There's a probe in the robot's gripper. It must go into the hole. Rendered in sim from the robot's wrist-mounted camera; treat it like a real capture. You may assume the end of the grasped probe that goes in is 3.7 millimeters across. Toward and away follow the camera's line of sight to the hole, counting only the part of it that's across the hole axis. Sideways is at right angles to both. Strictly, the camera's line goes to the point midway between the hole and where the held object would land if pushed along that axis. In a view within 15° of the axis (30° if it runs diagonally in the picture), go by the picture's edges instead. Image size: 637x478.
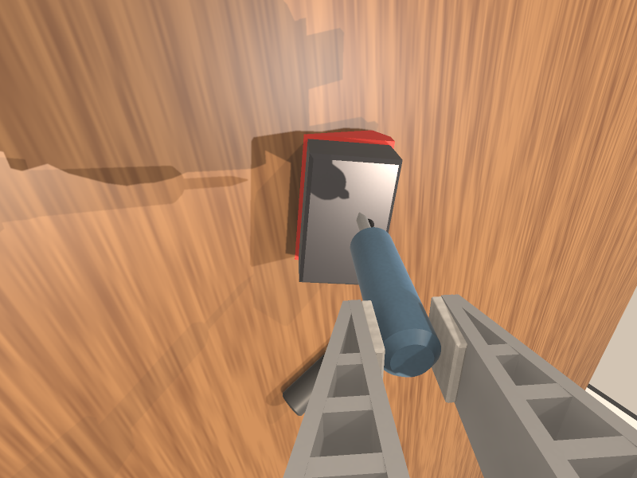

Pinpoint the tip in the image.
[359, 213]

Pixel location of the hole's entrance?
[367, 225]

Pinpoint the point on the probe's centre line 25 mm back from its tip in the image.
[372, 249]

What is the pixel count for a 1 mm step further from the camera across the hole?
2.4

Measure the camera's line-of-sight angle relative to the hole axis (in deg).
28

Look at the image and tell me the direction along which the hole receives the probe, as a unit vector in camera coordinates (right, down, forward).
[-0.05, -0.47, 0.88]

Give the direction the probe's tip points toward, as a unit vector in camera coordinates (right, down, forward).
[-0.05, -0.47, 0.88]

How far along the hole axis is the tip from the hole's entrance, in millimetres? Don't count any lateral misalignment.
8.9 mm

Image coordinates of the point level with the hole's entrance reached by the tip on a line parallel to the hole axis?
[355, 202]

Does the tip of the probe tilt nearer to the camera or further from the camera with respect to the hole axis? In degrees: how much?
0 degrees

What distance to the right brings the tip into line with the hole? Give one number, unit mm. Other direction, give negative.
1.0

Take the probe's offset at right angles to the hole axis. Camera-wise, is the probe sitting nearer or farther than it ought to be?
nearer

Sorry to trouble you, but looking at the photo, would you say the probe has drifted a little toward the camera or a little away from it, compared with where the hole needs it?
toward
